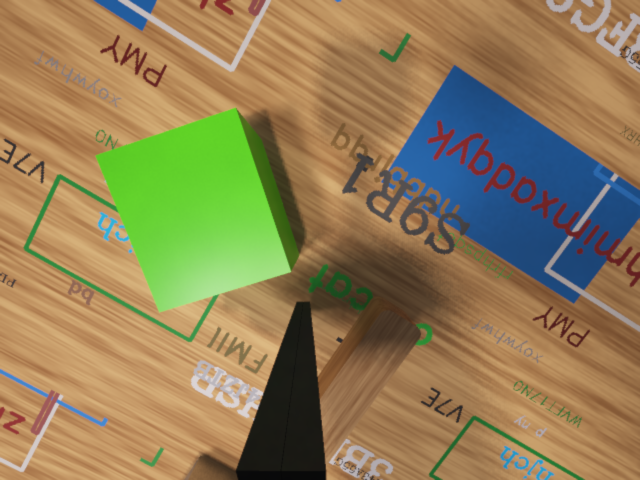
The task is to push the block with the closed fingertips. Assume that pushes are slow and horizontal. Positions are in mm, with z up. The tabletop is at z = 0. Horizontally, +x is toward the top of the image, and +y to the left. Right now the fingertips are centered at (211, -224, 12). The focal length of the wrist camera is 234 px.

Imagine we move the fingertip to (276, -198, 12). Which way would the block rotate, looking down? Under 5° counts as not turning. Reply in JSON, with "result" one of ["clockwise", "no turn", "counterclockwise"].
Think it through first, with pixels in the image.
The push goes from (303, 312) to (254, 197).
In the image, it goes mostly up.
The center of mass is at (216, 214). Projected to the push's height, it's at (223, 214).
The push's line passes right of the center of mass.
Pushing up, right of the center of mass, turns it counterclockwise.
Answer: {"result": "counterclockwise"}

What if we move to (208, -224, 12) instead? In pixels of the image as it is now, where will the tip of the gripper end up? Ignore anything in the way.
(303, 318)

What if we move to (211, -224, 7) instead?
(304, 308)
